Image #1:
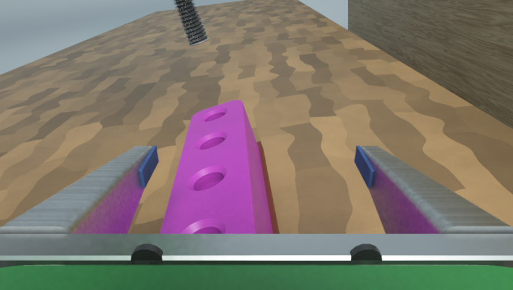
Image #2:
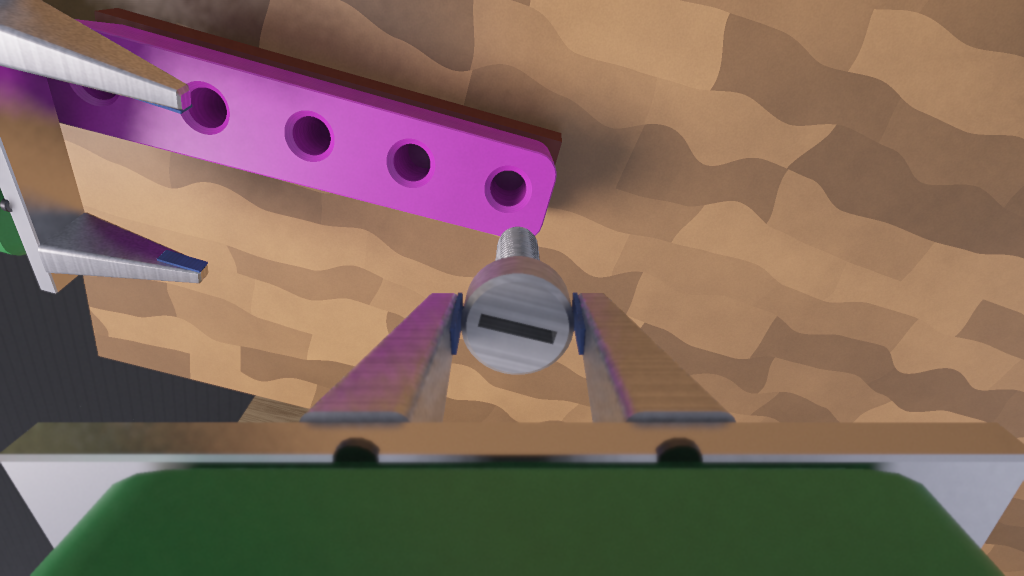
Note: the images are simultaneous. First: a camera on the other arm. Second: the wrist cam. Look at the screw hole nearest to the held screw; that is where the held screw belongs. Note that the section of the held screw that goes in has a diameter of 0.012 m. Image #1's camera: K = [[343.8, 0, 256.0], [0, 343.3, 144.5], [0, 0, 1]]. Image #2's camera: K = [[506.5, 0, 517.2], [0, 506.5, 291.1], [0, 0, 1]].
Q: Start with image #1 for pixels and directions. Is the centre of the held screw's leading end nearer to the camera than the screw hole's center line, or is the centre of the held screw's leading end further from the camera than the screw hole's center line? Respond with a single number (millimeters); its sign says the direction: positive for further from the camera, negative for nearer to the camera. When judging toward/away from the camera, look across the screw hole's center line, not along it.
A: 4.2
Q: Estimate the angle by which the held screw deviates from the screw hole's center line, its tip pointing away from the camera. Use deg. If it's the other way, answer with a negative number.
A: 0
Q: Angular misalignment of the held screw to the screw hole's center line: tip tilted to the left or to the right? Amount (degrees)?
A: 0°
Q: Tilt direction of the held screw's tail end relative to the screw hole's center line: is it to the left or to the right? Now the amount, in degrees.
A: 0°
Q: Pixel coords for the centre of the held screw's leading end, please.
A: [199, 42]
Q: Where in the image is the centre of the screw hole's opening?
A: [214, 114]
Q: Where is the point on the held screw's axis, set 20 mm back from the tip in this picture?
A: [185, 5]
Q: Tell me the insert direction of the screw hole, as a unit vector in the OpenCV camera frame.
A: [0.30, 0.85, 0.44]
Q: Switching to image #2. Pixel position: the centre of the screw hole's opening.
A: [508, 189]
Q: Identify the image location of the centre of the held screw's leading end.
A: [517, 245]
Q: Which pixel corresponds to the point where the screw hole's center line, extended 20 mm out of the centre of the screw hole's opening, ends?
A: [507, 203]
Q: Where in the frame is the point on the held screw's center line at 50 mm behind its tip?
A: [517, 323]
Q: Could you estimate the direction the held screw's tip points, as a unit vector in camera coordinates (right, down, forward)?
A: [0.00, -0.40, 0.92]
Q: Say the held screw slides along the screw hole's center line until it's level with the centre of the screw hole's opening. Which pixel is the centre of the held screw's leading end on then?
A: [517, 210]
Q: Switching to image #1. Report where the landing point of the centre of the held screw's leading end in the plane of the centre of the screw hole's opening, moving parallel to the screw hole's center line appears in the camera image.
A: [224, 108]
